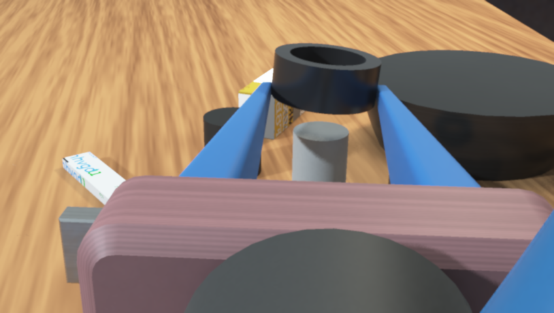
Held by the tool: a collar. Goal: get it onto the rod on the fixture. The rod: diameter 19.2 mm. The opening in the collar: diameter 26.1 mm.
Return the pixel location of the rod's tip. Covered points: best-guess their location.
(321, 130)

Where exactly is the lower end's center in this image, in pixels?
(322, 98)

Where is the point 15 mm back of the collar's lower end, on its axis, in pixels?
(328, 55)

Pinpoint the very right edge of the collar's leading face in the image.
(374, 104)

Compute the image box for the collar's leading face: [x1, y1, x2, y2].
[270, 83, 374, 115]

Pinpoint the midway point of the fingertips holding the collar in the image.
(323, 88)

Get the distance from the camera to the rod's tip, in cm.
23.3 cm

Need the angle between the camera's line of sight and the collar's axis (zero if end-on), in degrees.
74°

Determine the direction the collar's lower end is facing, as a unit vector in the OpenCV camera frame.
[-0.10, 0.92, 0.37]

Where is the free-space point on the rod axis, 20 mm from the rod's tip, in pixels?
(323, 74)

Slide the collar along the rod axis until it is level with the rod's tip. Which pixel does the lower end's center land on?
(321, 124)

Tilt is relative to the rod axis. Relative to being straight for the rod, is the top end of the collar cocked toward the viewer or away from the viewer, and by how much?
Away from the viewer, 2°

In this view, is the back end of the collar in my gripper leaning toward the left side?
No

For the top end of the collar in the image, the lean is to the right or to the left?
right

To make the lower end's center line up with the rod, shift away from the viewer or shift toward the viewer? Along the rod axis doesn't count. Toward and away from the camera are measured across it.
Toward

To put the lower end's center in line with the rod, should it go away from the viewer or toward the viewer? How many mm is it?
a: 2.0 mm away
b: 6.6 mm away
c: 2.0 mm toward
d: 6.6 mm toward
d

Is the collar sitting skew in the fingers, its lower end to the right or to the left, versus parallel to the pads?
Left

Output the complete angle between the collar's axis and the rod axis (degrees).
5°
